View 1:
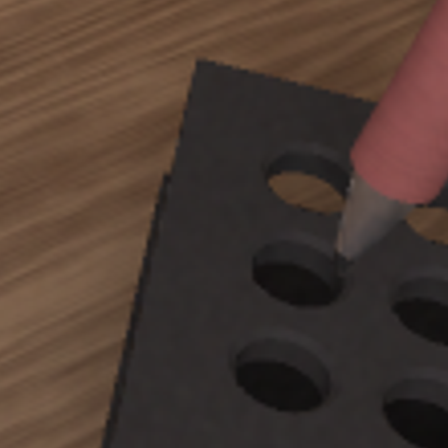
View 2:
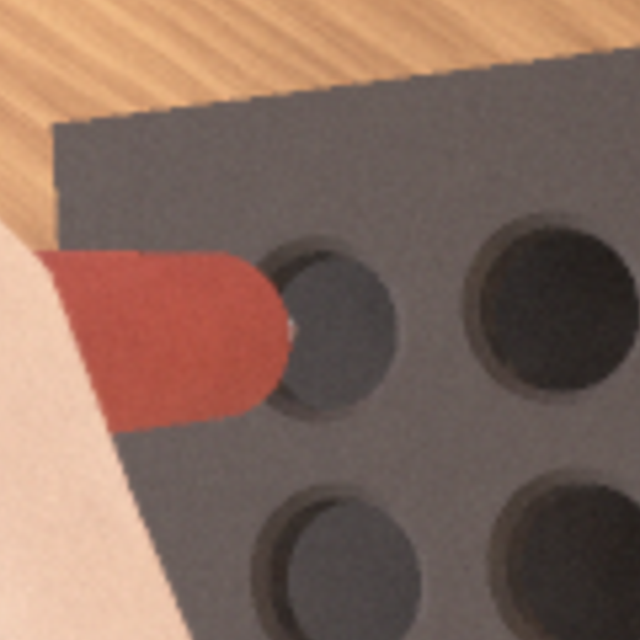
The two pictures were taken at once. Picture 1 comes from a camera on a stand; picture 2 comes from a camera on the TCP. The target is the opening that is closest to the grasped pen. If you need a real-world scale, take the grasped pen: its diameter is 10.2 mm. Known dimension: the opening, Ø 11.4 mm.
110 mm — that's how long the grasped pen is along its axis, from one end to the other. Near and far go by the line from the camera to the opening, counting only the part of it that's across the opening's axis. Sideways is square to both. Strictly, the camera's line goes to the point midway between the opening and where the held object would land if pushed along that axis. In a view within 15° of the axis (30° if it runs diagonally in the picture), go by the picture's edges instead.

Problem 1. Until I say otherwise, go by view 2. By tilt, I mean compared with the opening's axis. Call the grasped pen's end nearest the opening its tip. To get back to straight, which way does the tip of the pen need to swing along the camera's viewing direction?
Toward the camera
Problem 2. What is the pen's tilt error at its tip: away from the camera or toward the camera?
The tip is off by 6° away from the camera.
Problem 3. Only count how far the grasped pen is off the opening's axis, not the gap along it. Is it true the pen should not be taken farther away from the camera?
No
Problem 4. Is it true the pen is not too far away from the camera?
Yes
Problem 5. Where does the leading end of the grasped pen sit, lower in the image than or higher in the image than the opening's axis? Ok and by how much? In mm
Lower, 1 mm
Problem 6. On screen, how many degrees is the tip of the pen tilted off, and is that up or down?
6°, up
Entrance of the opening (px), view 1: [284, 369]
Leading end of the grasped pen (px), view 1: [333, 274]
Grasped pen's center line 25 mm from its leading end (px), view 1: [430, 111]
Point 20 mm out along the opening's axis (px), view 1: [330, 249]
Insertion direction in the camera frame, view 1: [-0.09, 0.73, 0.67]
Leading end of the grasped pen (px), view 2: [290, 328]
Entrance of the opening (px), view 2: [318, 328]
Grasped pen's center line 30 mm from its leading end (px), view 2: [137, 339]
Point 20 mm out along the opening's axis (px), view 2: [207, 293]
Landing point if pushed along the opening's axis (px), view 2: [362, 351]
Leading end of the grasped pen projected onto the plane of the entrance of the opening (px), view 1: [303, 354]
